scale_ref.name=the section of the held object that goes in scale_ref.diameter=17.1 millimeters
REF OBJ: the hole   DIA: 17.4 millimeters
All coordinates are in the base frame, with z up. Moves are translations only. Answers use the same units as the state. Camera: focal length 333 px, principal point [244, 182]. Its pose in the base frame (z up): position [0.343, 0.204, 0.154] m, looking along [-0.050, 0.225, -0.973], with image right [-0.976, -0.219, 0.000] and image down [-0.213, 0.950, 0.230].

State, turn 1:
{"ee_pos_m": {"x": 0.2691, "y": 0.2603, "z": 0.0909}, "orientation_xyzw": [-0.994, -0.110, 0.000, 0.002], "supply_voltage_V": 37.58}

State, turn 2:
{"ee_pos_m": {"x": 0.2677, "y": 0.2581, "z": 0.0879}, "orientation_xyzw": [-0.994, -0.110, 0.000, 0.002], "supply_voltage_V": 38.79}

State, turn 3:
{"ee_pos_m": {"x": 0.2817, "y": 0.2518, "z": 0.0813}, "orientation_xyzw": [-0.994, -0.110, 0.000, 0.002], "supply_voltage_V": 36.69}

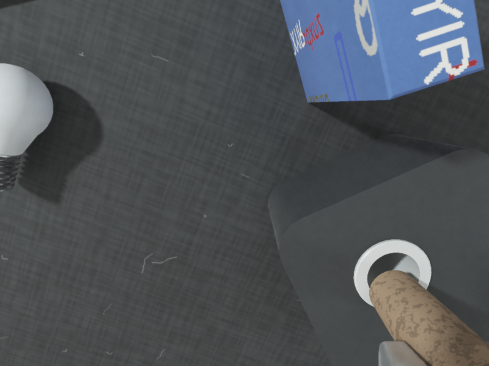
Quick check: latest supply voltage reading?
36.69 V
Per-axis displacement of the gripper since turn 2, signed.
{"x": 0.0140, "y": -0.0063, "z": -0.0066}
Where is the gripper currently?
{"x": 0.2817, "y": 0.2518, "z": 0.0813}
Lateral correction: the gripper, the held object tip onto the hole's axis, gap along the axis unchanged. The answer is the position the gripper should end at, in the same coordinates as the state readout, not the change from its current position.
{"x": 0.2829, "y": 0.2467, "z": 0.0813}
